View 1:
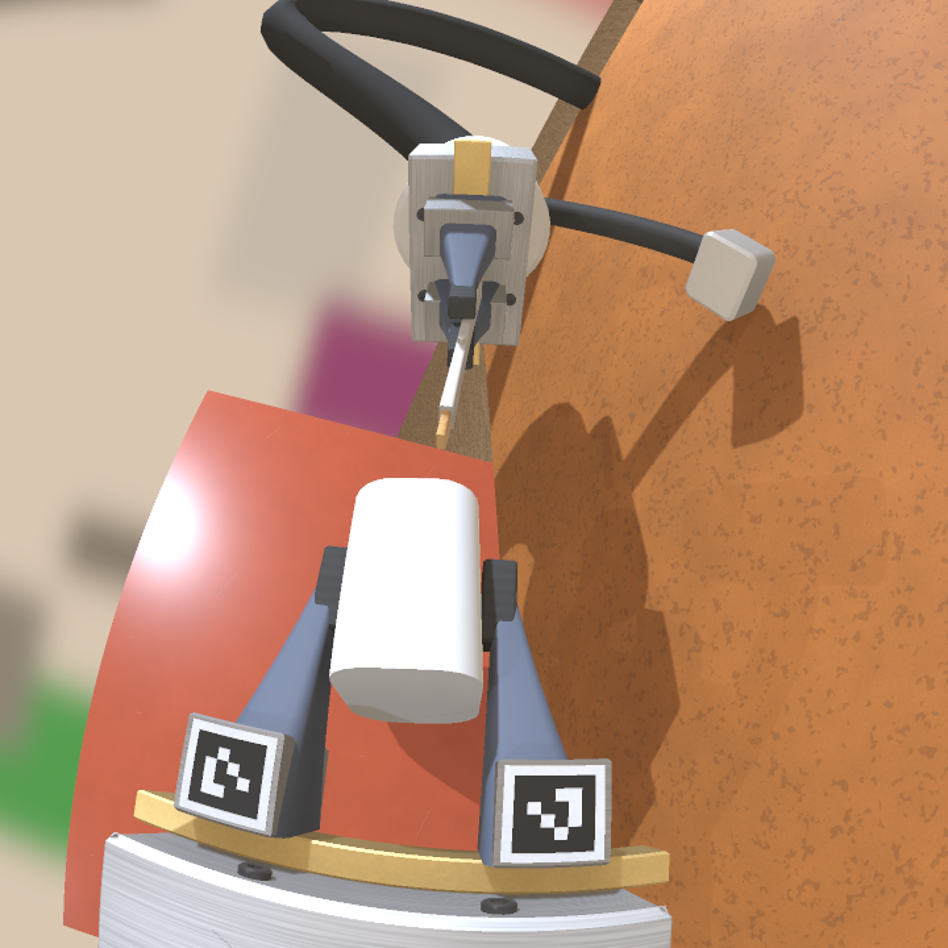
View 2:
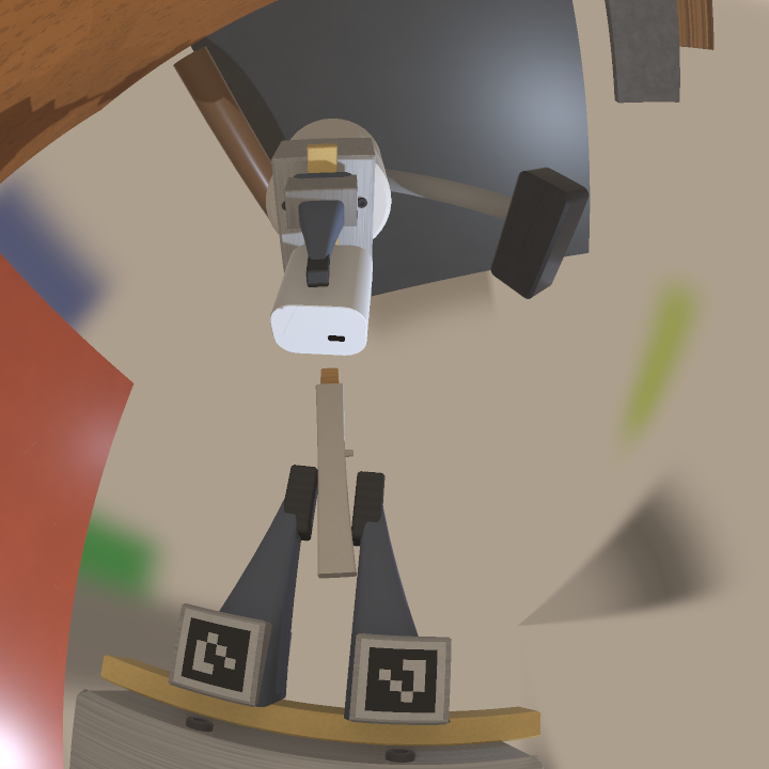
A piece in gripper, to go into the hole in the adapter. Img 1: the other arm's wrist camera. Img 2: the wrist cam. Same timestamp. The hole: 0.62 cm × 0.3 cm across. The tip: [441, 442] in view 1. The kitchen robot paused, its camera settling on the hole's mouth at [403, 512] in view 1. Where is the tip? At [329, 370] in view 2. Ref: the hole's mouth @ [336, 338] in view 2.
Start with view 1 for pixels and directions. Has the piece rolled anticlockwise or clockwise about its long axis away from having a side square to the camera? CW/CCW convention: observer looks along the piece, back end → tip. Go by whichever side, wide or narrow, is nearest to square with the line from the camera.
Clockwise
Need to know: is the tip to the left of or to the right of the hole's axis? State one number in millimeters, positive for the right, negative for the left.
6.9
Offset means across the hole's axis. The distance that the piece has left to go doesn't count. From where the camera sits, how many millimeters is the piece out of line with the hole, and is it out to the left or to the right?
6.9 mm, to the right
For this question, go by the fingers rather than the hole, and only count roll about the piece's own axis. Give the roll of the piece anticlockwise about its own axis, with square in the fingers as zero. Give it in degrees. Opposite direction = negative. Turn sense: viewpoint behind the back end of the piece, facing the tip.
0.6
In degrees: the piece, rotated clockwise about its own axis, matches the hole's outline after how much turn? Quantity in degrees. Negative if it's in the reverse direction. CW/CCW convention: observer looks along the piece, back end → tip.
0.2
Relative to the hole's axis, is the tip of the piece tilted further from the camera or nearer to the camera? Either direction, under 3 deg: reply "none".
Further
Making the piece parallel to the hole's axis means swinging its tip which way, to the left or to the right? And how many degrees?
Right, 7.4 deg
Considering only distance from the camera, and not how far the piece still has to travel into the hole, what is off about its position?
It is too close to the camera
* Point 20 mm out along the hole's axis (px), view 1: [410, 442]
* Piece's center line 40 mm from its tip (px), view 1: [466, 331]
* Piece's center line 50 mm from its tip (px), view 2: [334, 522]
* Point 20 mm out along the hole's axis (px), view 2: [329, 384]
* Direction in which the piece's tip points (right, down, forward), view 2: [-0.11, -0.71, 0.69]
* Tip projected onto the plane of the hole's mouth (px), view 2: [336, 324]
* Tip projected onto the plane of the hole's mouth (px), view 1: [437, 511]
